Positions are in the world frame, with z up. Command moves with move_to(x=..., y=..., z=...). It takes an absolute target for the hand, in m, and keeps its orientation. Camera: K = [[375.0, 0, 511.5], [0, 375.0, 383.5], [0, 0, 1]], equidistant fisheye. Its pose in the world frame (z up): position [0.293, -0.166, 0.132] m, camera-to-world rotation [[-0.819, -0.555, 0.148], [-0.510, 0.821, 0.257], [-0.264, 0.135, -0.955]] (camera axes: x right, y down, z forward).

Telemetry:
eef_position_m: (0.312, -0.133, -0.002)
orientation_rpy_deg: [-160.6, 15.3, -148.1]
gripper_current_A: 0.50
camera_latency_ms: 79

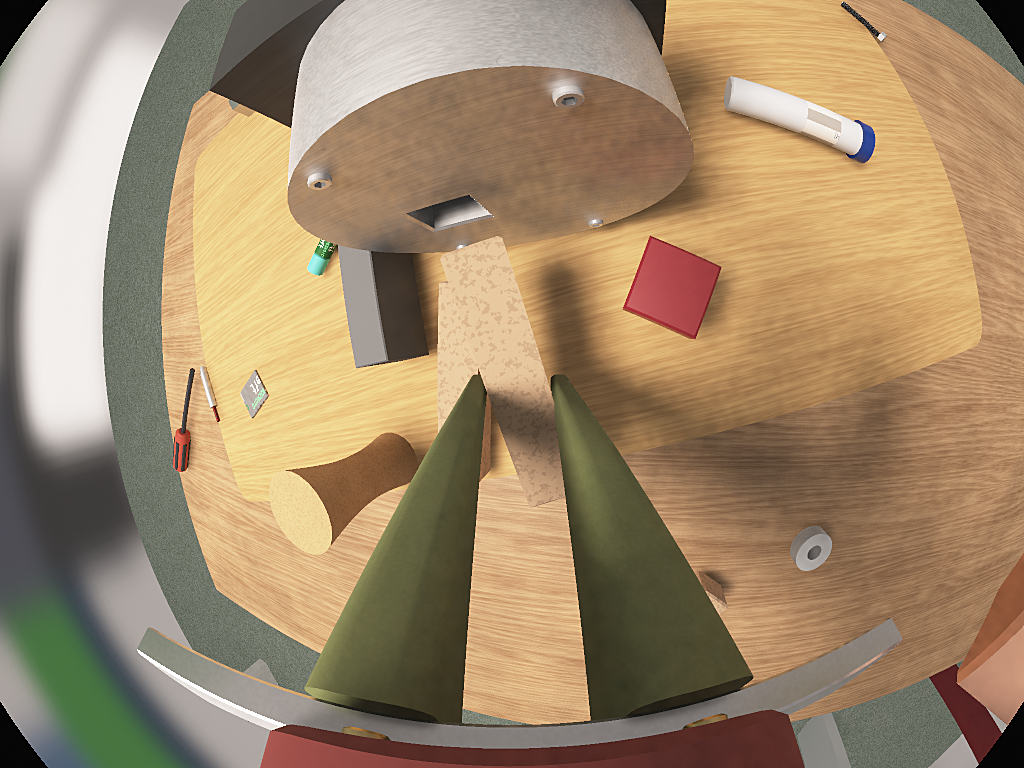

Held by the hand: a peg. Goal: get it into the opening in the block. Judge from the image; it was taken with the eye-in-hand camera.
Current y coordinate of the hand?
-0.133 m
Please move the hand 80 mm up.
move_to(x=0.312, y=-0.133, z=0.078)
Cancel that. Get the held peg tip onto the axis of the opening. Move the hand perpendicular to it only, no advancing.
move_to(x=0.317, y=-0.129, z=-0.002)
